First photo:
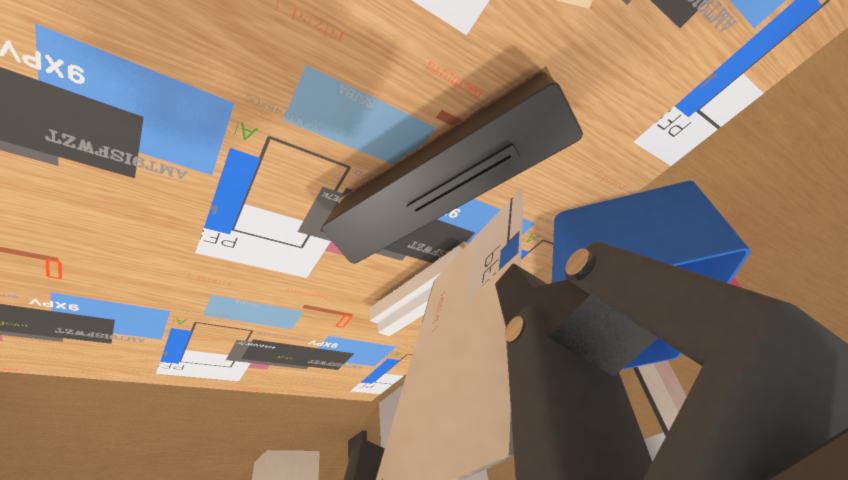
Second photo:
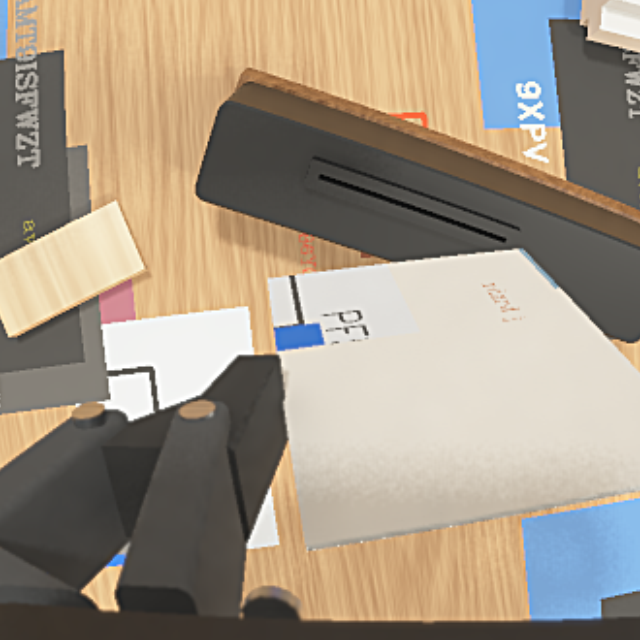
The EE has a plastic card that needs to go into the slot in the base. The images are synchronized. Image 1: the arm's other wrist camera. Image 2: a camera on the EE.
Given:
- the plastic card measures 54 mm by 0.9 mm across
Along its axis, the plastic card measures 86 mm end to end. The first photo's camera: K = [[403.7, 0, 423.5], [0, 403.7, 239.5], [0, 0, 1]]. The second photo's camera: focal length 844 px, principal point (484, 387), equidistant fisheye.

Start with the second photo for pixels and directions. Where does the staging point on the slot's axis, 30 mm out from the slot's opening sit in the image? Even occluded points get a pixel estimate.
(418, 244)
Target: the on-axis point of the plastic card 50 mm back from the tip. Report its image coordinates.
(456, 373)
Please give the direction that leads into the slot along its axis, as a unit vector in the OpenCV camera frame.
[-0.11, -0.48, 0.87]
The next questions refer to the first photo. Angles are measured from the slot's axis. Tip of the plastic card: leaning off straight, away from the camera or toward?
Toward
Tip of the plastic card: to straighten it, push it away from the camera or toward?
Away
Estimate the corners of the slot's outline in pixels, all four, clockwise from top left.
(415, 209), (508, 155), (510, 158), (417, 211)
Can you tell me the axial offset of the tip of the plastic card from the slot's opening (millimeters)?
57.0 mm
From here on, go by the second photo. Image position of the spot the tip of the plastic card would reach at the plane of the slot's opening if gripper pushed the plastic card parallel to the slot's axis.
(394, 190)
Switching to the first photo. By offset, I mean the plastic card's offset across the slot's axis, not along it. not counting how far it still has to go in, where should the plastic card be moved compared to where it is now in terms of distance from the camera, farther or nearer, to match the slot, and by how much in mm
farther, 1.5 mm
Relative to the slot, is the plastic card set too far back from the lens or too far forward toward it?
Too far forward toward the lens, 1.5 mm.
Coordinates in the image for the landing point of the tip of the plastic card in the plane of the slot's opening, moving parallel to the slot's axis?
(476, 183)
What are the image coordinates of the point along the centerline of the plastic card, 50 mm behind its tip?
(452, 349)
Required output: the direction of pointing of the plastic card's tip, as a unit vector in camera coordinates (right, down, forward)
[0.21, -0.59, 0.78]
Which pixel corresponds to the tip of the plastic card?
(473, 239)
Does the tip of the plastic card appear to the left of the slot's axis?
No
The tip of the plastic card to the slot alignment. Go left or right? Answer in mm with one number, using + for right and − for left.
-7.4
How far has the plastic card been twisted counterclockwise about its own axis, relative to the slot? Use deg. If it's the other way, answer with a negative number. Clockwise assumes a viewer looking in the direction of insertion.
23
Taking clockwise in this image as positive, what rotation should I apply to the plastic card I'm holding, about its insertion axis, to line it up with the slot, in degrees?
+23°
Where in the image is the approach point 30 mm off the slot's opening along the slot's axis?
(457, 210)
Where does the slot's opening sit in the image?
(460, 184)
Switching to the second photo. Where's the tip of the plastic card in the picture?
(397, 264)
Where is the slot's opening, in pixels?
(414, 208)
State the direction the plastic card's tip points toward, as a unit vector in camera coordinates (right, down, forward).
[-0.27, -0.47, 0.84]
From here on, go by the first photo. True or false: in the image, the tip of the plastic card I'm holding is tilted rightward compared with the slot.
True
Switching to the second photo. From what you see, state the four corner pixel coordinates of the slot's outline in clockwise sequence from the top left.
(322, 174), (504, 237), (502, 242), (320, 179)
